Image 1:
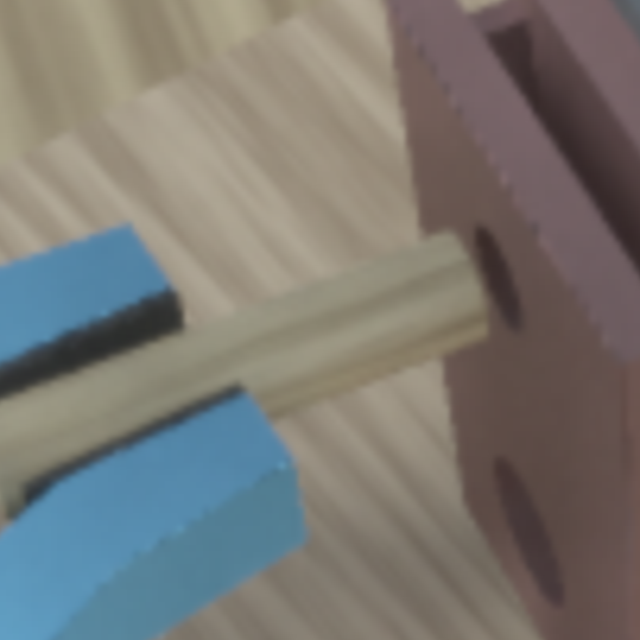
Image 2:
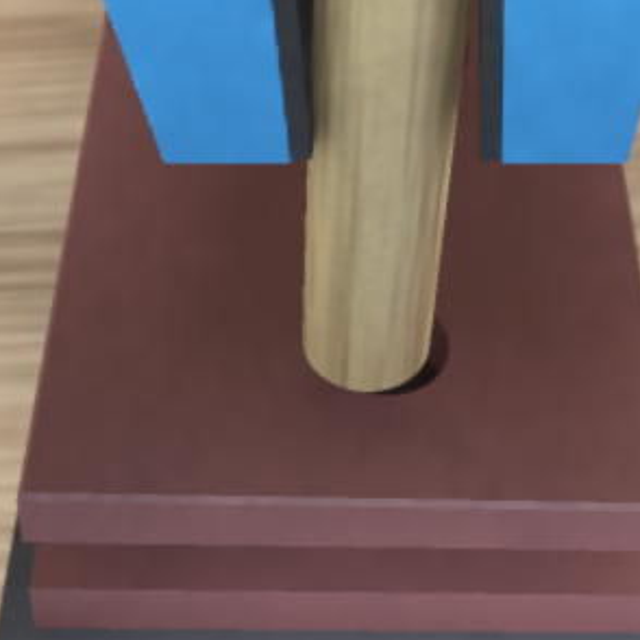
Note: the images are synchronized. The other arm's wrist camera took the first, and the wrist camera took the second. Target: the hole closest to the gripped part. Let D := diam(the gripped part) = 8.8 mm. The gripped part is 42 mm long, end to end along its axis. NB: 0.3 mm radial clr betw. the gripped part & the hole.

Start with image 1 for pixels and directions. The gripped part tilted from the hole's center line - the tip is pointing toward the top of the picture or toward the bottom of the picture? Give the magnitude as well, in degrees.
down, 1°
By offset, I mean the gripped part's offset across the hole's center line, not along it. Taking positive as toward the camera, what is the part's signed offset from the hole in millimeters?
+3 mm
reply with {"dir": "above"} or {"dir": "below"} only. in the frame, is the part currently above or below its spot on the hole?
{"dir": "above"}
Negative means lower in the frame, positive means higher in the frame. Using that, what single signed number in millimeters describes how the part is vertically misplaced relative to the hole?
+1 mm
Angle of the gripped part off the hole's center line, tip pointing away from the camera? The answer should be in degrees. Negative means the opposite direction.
2
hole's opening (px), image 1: [499, 280]
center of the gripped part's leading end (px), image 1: [465, 285]
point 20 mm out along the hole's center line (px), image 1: [280, 367]
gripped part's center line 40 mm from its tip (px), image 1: [8, 462]
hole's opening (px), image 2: [385, 344]
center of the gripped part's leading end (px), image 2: [366, 339]
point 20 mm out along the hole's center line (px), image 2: [406, 142]
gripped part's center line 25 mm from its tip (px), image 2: [386, 74]
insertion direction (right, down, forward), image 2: [-0.11, 0.73, 0.68]
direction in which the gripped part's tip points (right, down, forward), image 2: [-0.09, 0.71, 0.70]
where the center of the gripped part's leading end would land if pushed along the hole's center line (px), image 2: [363, 372]
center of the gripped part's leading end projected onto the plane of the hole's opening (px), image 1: [504, 269]
